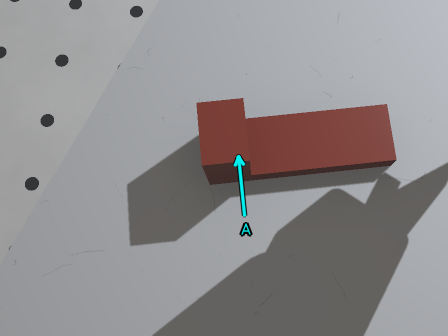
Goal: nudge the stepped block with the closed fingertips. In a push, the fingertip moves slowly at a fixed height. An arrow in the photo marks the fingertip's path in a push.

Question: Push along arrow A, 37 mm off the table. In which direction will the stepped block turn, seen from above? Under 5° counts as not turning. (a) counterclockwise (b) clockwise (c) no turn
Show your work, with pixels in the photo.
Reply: The push goes from [244, 215] to [238, 156].
In the photo, it goes mostly up.
The center of mass is at [273, 143]. Projected to the push's height, it's at [274, 135].
The push's line passes left of the center of mass.
Pushing up, left of the center of mass, turns it clockwise.
Answer: b
